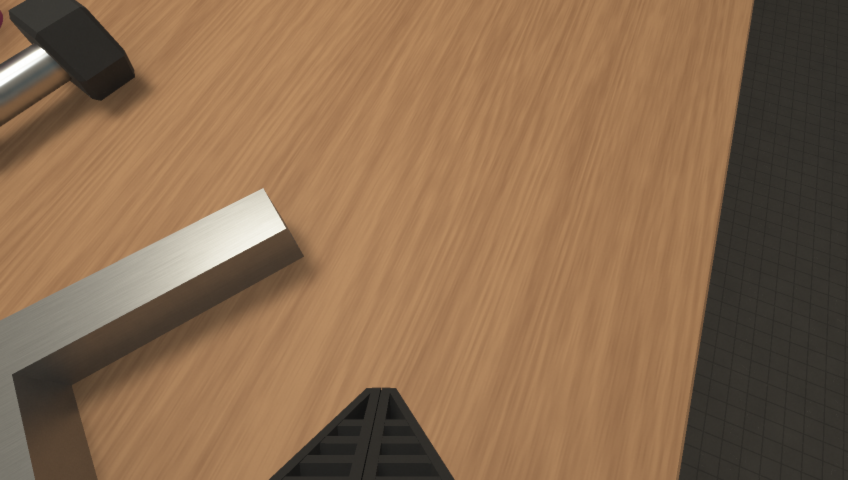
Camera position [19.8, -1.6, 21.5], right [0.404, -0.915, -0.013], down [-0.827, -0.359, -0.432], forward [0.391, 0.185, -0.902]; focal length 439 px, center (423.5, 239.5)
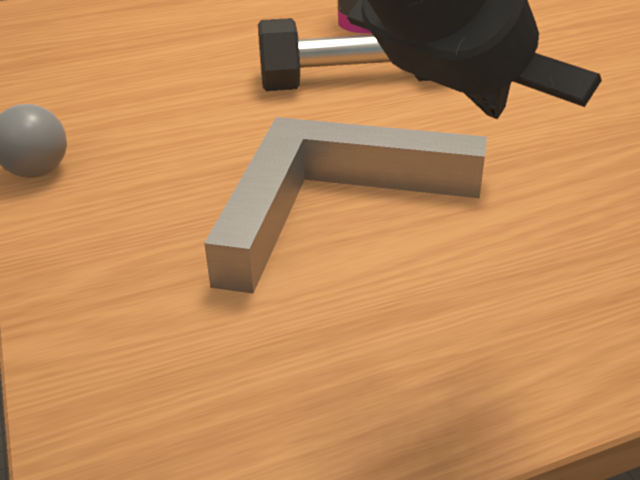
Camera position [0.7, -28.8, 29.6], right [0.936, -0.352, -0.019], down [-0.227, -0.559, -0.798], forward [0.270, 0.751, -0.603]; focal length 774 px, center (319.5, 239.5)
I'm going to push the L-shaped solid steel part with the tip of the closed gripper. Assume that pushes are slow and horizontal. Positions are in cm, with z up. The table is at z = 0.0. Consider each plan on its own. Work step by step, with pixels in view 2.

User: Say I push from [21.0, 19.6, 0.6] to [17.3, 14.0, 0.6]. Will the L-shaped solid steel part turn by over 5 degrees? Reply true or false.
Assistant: Center of mass: [325, 178]
Path: [352, 127] to [334, 173]
Looking along the push, its line passes 0.1 cm left of the center of mass.
That leaves almost no lever to turn it.
Answer: false

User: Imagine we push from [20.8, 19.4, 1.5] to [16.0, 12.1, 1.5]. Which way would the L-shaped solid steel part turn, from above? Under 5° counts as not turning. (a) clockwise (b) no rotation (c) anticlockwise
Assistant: Center of mass: [325, 178]
Path: [351, 119] to [326, 181]
Looking along the push, its line passes 0.1 cm left of the center of mass.
That leaves almost no lever to turn it.
Answer: b

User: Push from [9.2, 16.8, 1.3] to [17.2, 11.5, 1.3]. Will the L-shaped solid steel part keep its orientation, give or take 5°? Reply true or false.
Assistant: Center of mass: [325, 178]
Path: [211, 170] to [347, 185]
Looking along the push, its line passes 0.1 cm left of the center of mass.
That leaves almost no lever to turn it.
Answer: true
